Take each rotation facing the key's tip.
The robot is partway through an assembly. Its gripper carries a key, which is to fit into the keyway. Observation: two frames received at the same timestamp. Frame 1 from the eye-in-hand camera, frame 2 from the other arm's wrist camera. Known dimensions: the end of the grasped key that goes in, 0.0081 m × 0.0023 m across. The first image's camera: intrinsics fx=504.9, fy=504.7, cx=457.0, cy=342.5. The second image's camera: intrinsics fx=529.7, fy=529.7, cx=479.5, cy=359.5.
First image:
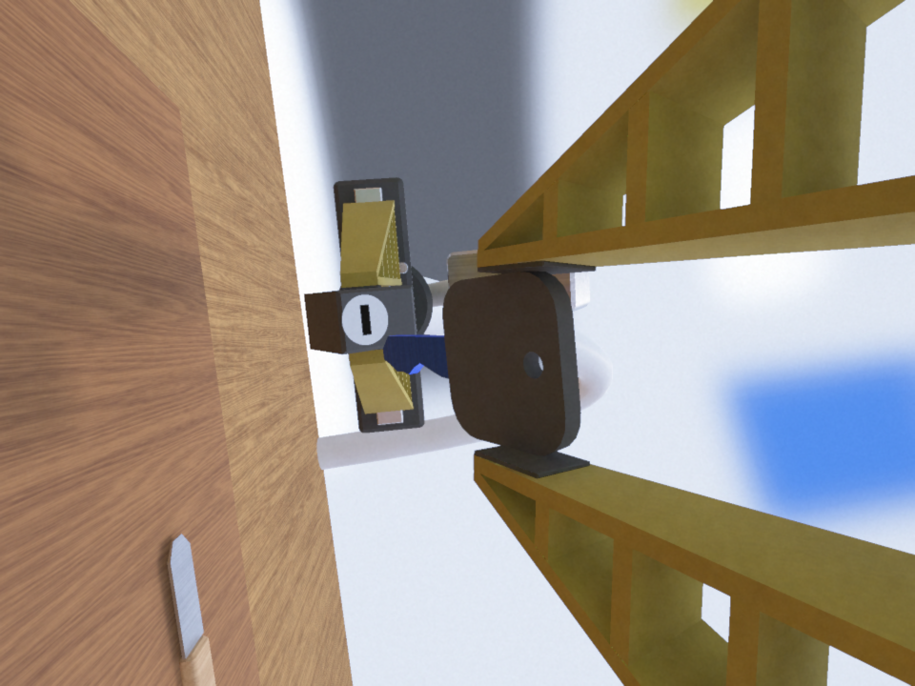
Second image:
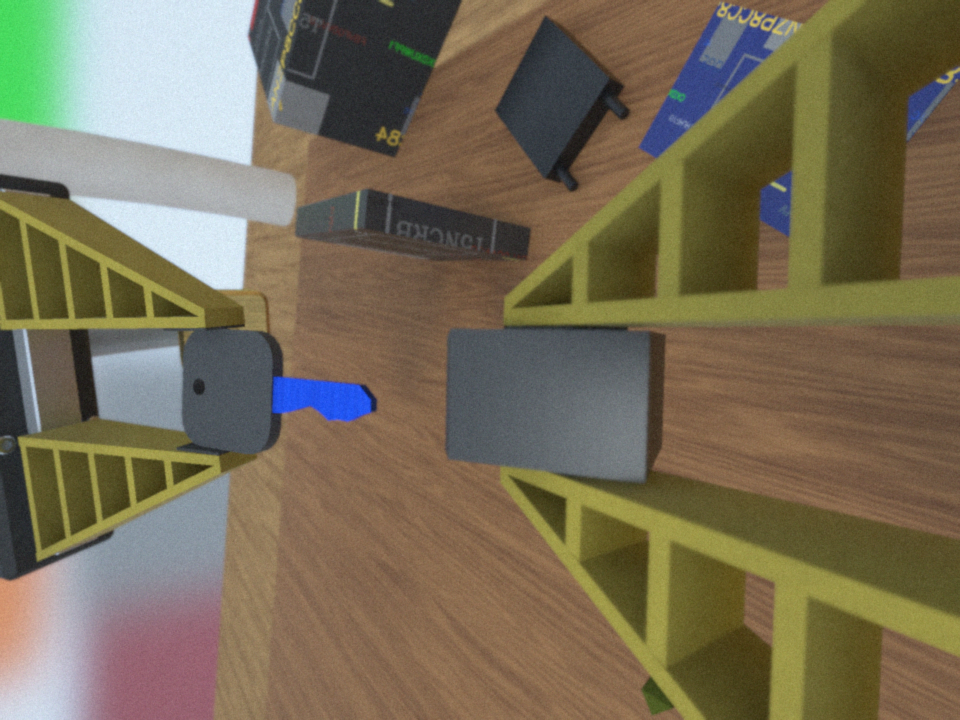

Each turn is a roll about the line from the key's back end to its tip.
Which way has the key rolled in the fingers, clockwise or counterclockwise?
clockwise
